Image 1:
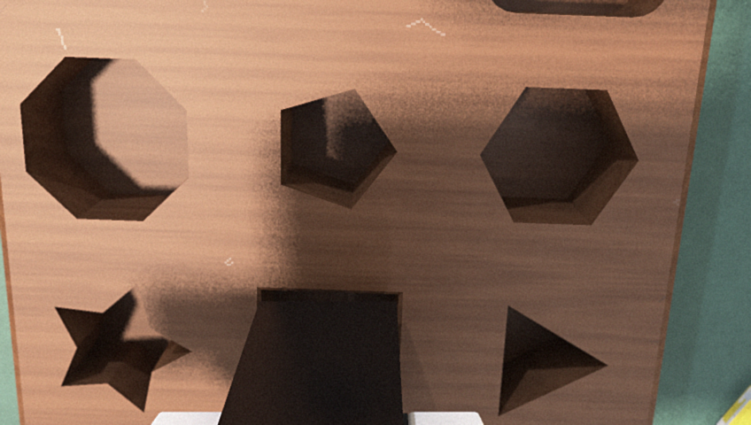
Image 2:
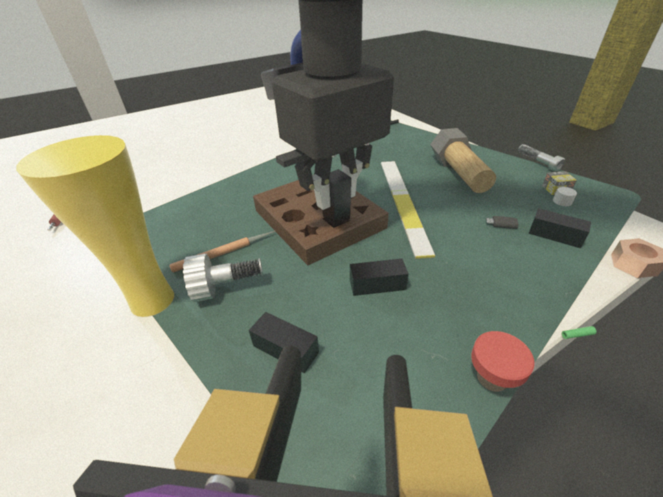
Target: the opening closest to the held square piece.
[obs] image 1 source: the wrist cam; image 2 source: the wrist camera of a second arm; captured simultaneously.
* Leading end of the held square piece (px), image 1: [329, 362]
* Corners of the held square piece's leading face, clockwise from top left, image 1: [259, 301], [396, 301], [395, 420], [265, 420]
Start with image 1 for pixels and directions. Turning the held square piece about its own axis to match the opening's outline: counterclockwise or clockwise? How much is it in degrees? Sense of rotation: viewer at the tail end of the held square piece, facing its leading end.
Clockwise, 2°
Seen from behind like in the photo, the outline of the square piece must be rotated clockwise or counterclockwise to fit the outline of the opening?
clockwise
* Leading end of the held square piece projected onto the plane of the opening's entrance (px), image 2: [336, 219]
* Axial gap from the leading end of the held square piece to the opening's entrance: 2.1 mm
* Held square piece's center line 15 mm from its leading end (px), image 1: [322, 421]
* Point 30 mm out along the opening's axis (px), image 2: [335, 193]
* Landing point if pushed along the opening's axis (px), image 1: [330, 355]
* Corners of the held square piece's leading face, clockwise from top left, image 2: [322, 216], [338, 209], [350, 218], [334, 226]
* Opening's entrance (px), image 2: [336, 219]
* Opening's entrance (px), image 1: [328, 356]
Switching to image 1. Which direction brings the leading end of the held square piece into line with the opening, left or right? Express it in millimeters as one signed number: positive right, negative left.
-0.2
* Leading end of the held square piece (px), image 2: [336, 217]
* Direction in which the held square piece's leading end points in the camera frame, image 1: [0.00, -0.32, 0.95]
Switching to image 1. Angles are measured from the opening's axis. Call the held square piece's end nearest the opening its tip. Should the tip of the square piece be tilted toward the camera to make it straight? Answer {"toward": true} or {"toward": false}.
{"toward": false}
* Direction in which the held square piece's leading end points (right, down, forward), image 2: [0.01, 0.74, 0.67]
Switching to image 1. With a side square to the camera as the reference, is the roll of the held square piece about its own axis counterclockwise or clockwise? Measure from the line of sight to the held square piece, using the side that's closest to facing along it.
Counterclockwise
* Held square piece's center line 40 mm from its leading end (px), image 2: [336, 182]
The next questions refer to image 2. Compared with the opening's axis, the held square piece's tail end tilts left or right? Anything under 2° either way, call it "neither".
neither
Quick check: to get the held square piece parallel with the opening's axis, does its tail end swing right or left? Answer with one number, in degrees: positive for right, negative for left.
-1
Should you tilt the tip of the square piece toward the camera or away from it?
toward
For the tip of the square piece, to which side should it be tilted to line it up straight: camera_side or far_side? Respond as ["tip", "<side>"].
["tip", "camera_side"]
